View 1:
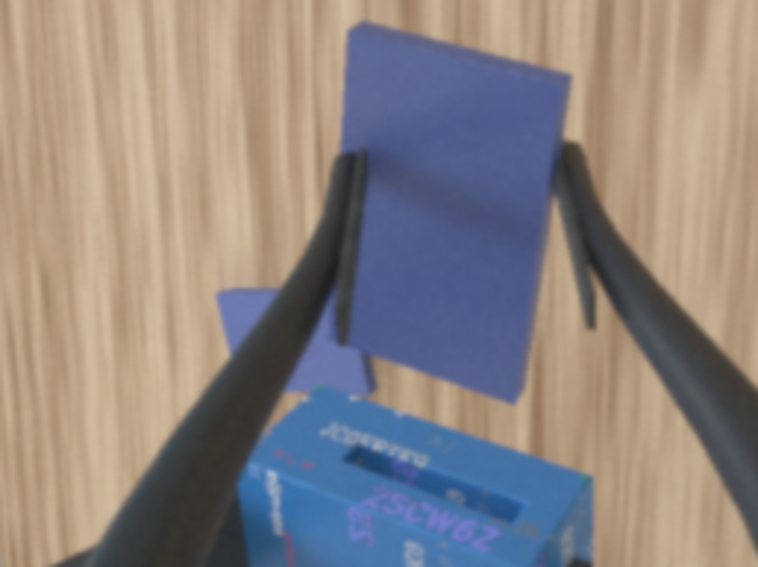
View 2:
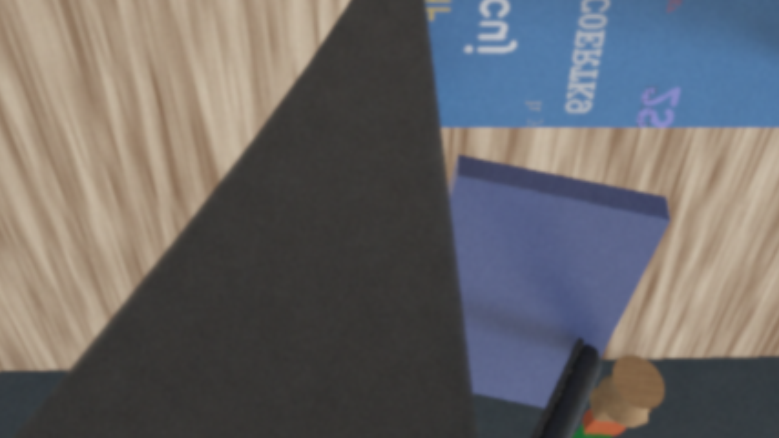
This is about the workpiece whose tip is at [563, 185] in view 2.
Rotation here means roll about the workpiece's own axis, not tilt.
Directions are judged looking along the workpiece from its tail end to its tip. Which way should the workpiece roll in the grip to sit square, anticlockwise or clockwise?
Anticlockwise
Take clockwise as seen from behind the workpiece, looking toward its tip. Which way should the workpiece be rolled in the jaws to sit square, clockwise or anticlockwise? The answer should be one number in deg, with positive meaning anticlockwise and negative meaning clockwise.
25
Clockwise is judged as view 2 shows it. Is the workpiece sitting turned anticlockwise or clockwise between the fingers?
Anticlockwise
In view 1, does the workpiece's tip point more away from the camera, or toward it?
Away
